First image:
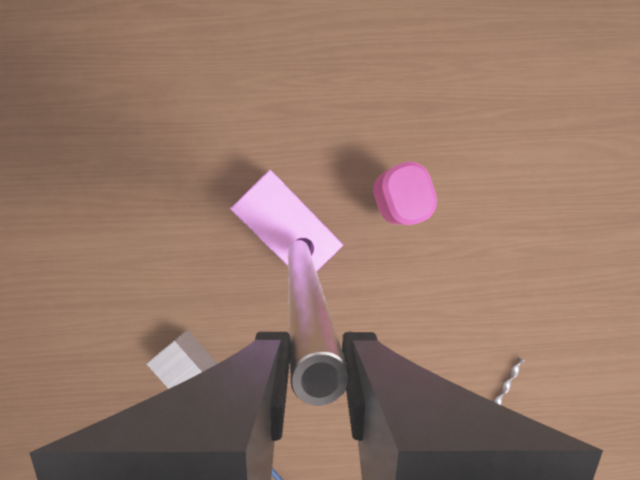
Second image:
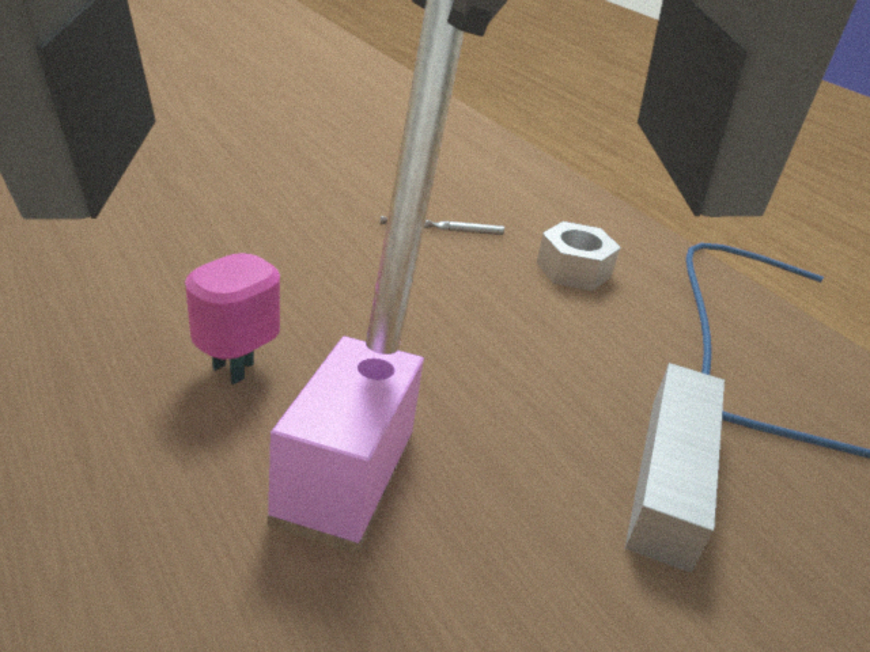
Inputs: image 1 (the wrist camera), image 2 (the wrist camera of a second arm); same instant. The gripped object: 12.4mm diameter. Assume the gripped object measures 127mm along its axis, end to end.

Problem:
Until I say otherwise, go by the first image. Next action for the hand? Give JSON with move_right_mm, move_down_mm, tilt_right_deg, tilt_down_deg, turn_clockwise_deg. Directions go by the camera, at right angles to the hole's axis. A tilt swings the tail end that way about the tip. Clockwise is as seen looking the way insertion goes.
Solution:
{"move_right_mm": 3.4, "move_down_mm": 0.6, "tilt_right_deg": 0, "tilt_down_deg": -4, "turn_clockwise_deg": 0}
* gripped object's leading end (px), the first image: (298, 250)
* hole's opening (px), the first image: (303, 248)
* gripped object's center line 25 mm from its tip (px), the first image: (300, 261)
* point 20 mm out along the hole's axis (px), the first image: (304, 253)
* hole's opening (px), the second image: (376, 368)
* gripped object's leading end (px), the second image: (382, 345)
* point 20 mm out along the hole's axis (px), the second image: (381, 323)
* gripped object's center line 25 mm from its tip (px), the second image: (394, 283)
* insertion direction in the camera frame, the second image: [-0.14, 0.85, 0.51]
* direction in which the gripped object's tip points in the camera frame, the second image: [-0.20, 0.86, 0.48]
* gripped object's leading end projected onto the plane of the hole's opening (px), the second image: (378, 374)
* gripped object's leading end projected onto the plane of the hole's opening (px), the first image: (297, 247)
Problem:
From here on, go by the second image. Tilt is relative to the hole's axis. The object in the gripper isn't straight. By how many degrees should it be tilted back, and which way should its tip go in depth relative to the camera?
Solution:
2.1°, tip away from the camera
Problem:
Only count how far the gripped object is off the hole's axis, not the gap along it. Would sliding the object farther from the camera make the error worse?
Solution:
No
